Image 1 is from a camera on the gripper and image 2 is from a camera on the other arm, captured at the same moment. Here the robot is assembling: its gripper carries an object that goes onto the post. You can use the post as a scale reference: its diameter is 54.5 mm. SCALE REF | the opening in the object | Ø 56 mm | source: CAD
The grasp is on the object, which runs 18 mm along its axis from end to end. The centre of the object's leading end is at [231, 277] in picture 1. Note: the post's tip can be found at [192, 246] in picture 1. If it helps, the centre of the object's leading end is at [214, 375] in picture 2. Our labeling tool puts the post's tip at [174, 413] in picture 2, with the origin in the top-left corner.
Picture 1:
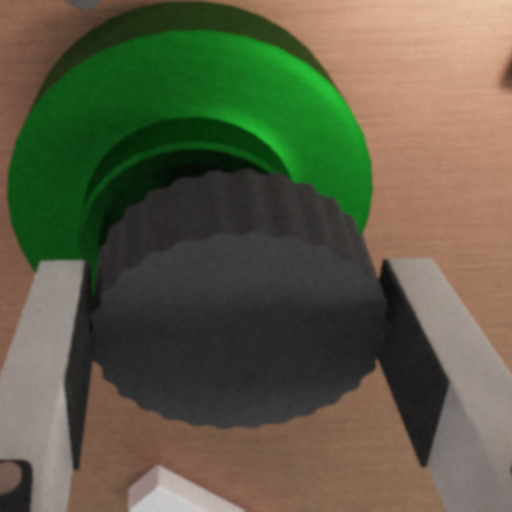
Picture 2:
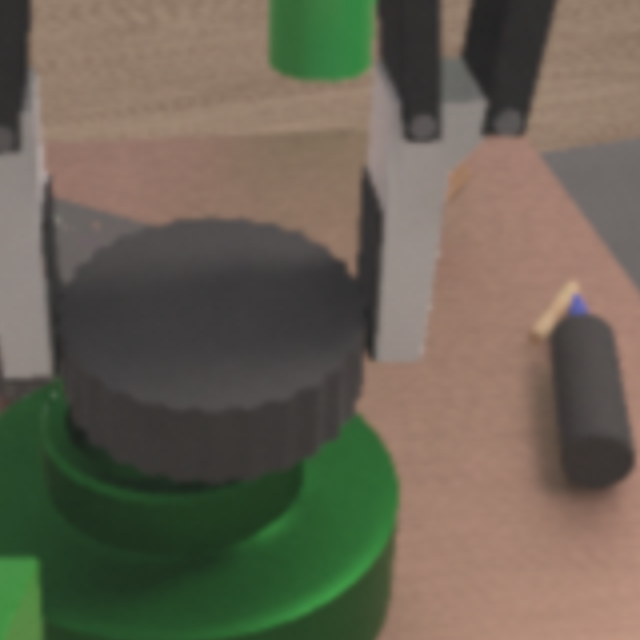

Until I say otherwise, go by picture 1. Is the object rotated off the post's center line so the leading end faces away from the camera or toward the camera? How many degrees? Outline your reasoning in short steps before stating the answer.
Leading end at [231, 277]
10 mm back along its center line: [234, 311]
If it were straight, that would be at [235, 307]
The difference has a component of 4.6 px away from the camera
At about 3.66 px/mm, that's 4.6 / 3.66 = 1.3 mm
Its tail end leans asin(1.3 / 10) = 7° that way, so its leading end points toward the camera
Answer: Toward, 7 degrees
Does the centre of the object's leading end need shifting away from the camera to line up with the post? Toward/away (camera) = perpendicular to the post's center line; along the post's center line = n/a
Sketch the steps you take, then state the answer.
Picture 1: leading end at [231, 277], post at [192, 246]
Picture 2: leading end at [214, 375], post at [174, 413]
Let g be the gap along the axis, d the offset away from picture 1's camera, and s the offset to the right in picture 1
s ≈ 8.1 mm
In picture 1 it looks 7.3 mm out along the axis: 0.59 g + 0.81 d - 0.04 s = 7.3
In picture 2 it looks 7.5 mm out along the axis: 0.81 g - 0.58 d + 0.08 s = 7.5
Solving: g = 10.0 mm, d = 2.1 mm
Answer: No
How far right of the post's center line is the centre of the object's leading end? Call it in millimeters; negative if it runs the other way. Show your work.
Leading end at [231, 277], post at [192, 246]
Gap along the axis ≈ 10.0 mm
Pushed straight on, it lands at [227, 250]
Its miss has a component of 34.0 px right
Scale that way ≈ 4.22 px/mm
Offset = 34.0 / 4.22 = 8.1 mm
Answer: 8.1
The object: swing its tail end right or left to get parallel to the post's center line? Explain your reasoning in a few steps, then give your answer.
Leading end at [231, 277]
10 mm back along its center line: [234, 311]
If it were straight, that would be at [235, 307]
The difference has a component of 1.4 px left
At about 4.76 px/mm, that's 1.4 / 4.76 = 0.3 mm
Its tail end leans asin(0.3 / 10) = 2° that way, so its leading end points right
Answer: Right
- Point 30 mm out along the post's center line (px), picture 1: [199, 337]
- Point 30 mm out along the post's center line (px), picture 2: [170, 289]
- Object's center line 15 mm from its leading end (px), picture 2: [212, 318]
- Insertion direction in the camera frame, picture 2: [-0.01, 0.85, 0.53]
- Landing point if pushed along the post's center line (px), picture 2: [214, 415]
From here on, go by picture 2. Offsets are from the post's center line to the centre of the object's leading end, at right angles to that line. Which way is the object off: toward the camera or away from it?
Toward the camera, 0.8 mm.
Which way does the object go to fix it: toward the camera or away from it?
Away from the camera, 0.8 mm.
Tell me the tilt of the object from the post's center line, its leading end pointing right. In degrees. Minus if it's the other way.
1
